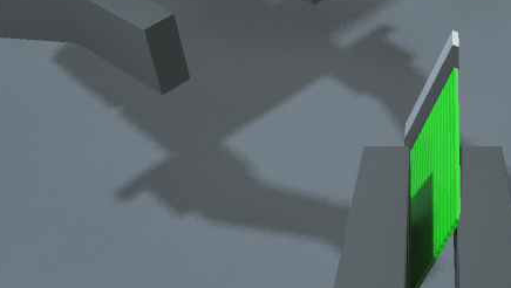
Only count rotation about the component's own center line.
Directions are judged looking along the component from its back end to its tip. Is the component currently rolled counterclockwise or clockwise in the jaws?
Clockwise
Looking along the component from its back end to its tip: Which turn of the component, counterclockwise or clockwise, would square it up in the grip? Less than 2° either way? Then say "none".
Counterclockwise
